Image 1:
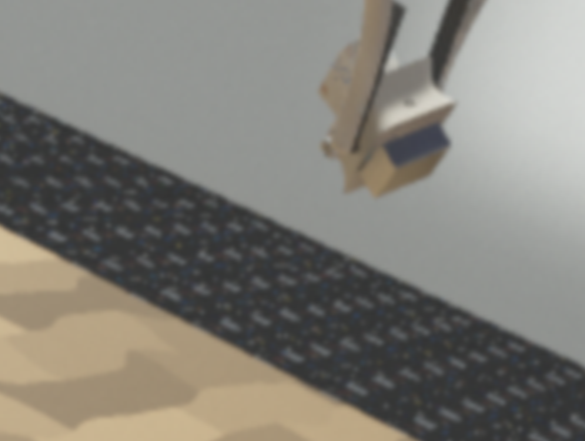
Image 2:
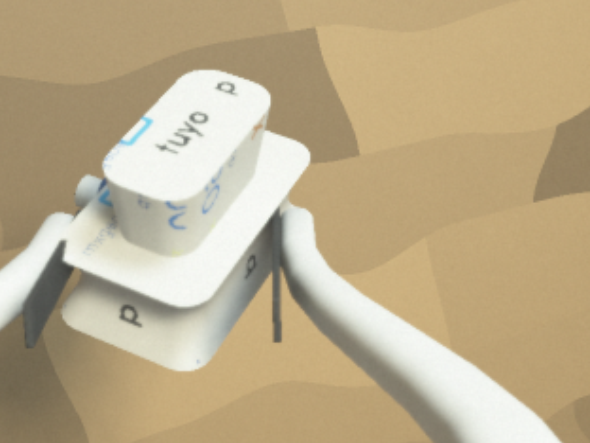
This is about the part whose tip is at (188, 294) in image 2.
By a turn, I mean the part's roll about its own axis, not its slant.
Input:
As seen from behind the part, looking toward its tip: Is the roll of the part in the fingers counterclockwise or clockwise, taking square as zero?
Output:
Clockwise
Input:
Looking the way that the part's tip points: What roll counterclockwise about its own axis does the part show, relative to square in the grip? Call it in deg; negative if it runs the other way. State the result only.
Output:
-26
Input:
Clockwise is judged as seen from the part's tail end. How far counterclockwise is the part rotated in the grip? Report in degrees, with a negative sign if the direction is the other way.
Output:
-26
